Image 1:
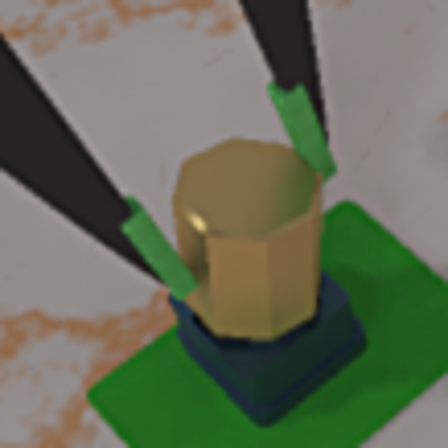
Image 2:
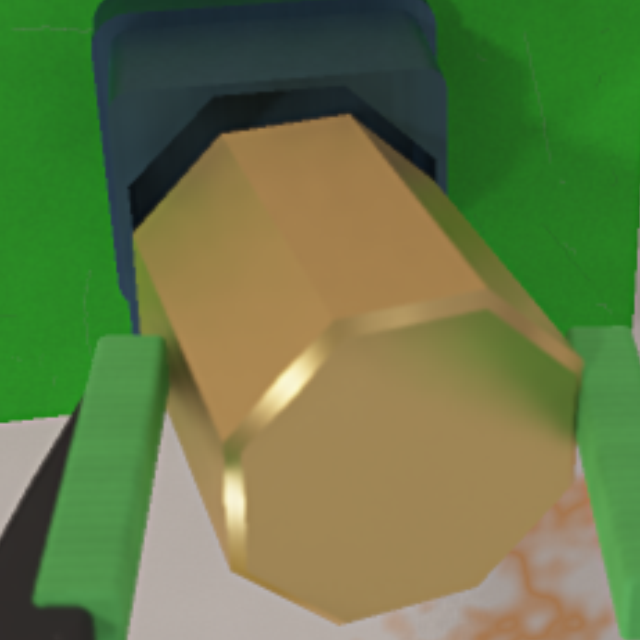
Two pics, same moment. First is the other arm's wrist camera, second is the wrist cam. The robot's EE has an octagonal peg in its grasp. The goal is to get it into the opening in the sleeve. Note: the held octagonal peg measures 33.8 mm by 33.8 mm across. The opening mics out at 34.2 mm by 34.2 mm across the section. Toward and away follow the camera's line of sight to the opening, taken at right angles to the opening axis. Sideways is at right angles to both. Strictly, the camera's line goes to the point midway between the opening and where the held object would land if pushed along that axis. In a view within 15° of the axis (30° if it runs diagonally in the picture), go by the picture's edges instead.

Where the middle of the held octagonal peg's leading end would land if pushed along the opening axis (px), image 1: (258, 300)
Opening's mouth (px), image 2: (287, 228)
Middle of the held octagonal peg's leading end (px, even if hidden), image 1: (254, 290)
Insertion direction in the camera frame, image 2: [-0.19, -0.44, 0.88]
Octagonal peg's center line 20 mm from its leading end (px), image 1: (251, 239)
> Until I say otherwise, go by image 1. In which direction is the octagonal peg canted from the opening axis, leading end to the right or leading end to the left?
Left
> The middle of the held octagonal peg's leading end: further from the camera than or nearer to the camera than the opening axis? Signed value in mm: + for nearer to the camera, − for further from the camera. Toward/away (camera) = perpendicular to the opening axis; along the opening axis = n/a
1
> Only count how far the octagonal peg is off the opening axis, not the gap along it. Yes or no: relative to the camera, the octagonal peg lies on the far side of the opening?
No
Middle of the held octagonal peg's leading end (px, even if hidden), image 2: (287, 257)
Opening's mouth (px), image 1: (258, 297)
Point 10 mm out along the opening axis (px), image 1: (250, 277)
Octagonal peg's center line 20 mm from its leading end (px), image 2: (345, 355)
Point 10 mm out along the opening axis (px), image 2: (296, 274)
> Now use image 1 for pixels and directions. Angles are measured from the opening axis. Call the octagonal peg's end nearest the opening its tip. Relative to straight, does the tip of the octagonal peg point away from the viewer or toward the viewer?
toward
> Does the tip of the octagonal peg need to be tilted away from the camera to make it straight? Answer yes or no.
yes
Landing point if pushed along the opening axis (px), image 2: (283, 234)
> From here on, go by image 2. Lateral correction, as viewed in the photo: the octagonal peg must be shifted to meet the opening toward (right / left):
Right
